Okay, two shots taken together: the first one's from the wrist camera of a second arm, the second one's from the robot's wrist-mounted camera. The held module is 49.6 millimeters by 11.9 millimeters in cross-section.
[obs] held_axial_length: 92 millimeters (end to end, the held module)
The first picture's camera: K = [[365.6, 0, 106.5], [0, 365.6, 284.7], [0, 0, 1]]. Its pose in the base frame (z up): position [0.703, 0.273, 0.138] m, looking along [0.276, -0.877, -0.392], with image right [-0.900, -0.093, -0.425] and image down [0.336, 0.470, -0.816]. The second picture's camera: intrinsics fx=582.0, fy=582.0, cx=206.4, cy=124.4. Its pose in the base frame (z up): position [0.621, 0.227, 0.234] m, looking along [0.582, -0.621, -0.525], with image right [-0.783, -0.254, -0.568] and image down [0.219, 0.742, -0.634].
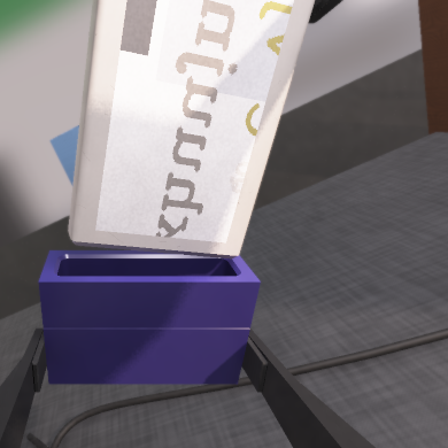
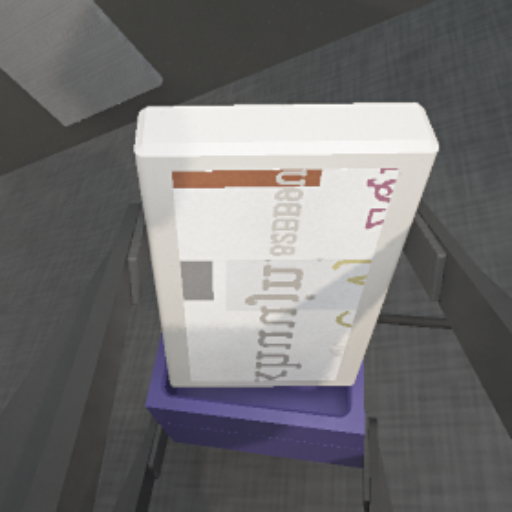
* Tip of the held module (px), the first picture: (153, 247)
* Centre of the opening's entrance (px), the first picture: (145, 264)
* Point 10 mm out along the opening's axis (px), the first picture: (147, 232)
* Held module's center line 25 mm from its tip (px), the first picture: (171, 157)
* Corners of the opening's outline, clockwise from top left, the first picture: (61, 255), (226, 255), (240, 274), (55, 274)
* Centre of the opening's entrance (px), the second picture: (254, 378)
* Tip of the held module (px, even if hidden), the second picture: (260, 366)
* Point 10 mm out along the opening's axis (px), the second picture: (249, 365)
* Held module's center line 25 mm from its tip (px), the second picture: (265, 321)
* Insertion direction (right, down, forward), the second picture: [0.18, 0.67, 0.72]
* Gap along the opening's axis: 4.7 mm
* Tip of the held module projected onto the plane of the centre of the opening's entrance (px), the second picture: (262, 372)
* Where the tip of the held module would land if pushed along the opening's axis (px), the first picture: (152, 262)

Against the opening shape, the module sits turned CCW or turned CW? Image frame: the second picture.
CCW

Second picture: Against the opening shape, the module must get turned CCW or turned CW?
CW

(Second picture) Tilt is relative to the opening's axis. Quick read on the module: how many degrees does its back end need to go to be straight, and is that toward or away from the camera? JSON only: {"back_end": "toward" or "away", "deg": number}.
{"back_end": "toward", "deg": 2}

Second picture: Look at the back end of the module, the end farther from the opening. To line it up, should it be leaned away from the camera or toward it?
Toward it

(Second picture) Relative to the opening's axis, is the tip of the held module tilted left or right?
Left
